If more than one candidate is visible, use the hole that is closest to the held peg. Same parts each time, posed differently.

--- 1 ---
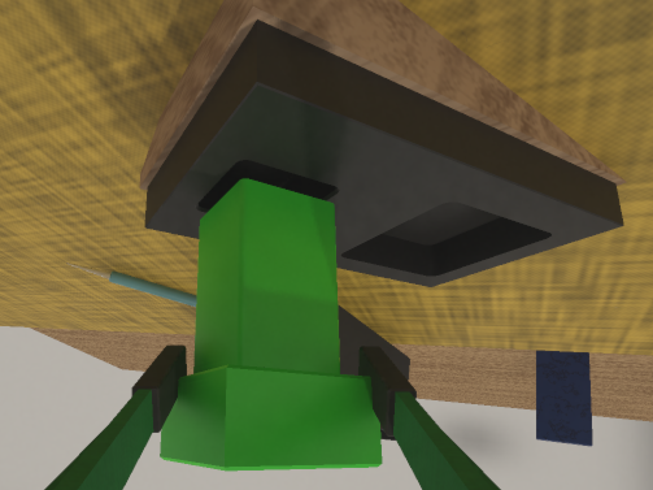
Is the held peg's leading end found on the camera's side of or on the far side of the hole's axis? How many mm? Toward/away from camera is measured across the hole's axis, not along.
0.0 mm
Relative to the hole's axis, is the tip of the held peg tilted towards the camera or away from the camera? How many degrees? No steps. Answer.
0°
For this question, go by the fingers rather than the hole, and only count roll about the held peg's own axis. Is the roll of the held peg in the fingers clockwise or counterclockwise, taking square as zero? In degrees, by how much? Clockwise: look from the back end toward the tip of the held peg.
31° clockwise
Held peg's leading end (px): (264, 213)
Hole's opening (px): (264, 199)
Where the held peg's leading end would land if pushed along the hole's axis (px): (264, 199)
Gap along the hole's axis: 5.1 mm

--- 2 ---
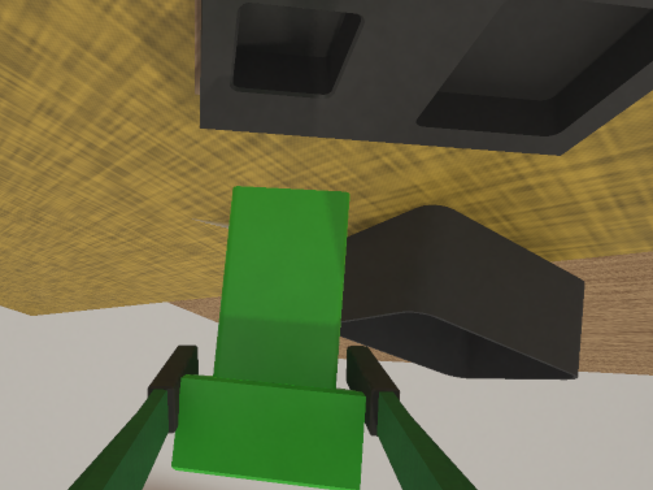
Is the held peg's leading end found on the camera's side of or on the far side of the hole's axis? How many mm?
11.4 mm to the far side
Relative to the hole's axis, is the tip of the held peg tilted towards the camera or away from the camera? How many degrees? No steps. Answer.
5° towards
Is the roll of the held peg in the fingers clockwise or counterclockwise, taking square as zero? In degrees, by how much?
3° counterclockwise
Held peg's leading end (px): (291, 209)
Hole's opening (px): (291, 56)
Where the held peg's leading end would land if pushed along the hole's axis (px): (290, 80)
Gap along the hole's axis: 48.6 mm

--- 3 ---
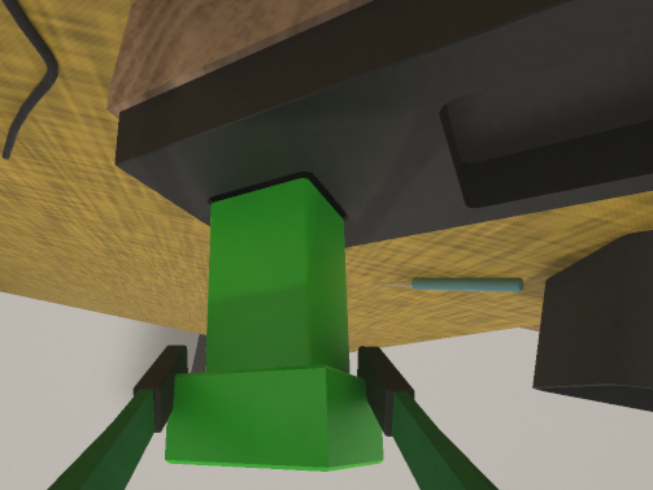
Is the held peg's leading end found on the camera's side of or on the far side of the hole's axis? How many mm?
0.0 mm
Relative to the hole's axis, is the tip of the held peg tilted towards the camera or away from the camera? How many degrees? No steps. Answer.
0°
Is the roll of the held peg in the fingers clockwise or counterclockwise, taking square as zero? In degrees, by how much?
27° counterclockwise
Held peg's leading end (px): (279, 213)
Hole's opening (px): (280, 209)
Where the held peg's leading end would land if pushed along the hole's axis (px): (279, 209)
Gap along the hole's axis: 1.3 mm

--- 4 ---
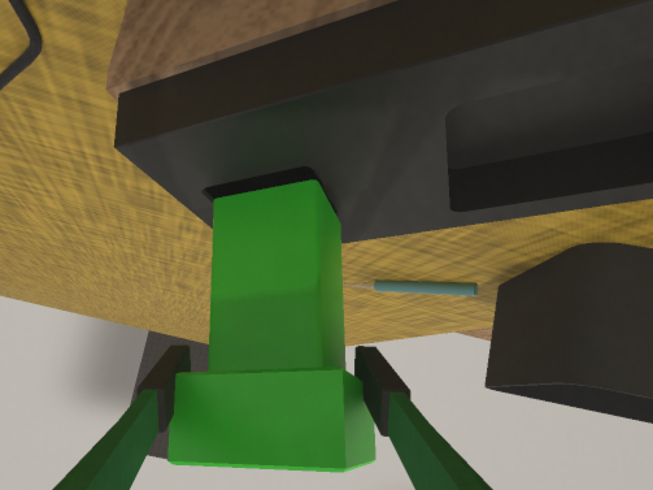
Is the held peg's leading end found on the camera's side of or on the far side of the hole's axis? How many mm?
0.1 mm to the camera's side
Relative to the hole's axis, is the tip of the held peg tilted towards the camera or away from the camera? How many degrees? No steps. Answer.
0°
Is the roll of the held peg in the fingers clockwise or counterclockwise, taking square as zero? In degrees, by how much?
20° counterclockwise
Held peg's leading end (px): (280, 213)
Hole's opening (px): (273, 204)
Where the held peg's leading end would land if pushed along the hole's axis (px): (280, 203)
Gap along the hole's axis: 3.4 mm

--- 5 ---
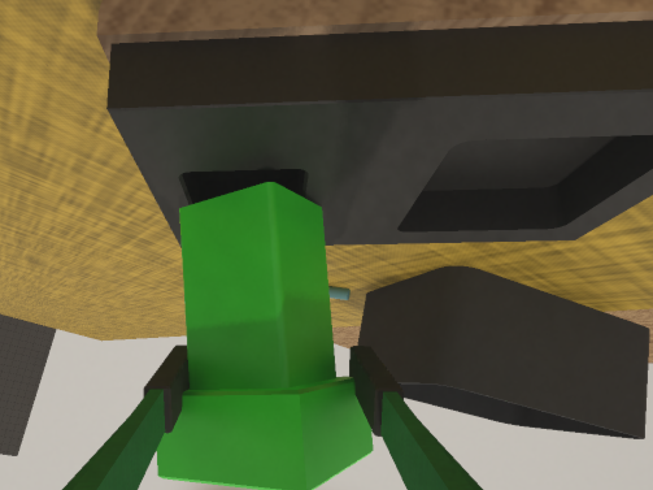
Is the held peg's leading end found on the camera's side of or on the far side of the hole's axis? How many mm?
0.4 mm to the far side
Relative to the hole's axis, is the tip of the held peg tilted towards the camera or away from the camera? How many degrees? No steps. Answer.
7° towards
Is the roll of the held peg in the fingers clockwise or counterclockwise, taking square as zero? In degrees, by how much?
30° counterclockwise
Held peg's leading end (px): (252, 208)
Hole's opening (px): (245, 200)
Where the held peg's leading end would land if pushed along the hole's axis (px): (252, 200)
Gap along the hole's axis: 2.9 mm

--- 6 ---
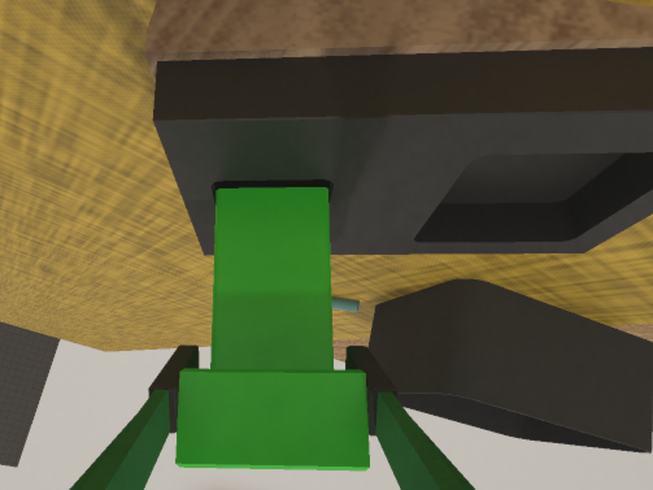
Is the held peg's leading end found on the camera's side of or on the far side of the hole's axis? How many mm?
0.0 mm
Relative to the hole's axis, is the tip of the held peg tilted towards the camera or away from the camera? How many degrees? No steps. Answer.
0°
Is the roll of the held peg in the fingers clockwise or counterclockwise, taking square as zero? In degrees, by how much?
0°
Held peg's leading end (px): (271, 213)
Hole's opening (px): (271, 209)
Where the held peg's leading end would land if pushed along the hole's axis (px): (271, 209)
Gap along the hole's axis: 1.5 mm

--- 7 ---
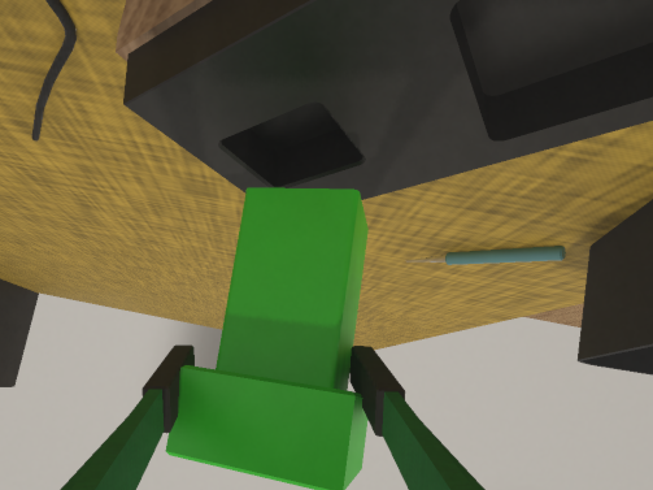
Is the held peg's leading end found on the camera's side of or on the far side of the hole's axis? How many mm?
3.1 mm to the far side
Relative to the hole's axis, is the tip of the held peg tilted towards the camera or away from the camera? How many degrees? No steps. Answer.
5° towards
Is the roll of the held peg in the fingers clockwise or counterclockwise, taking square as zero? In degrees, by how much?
16° counterclockwise
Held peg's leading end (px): (310, 211)
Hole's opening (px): (293, 153)
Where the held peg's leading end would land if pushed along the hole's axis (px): (309, 157)
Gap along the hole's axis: 20.0 mm
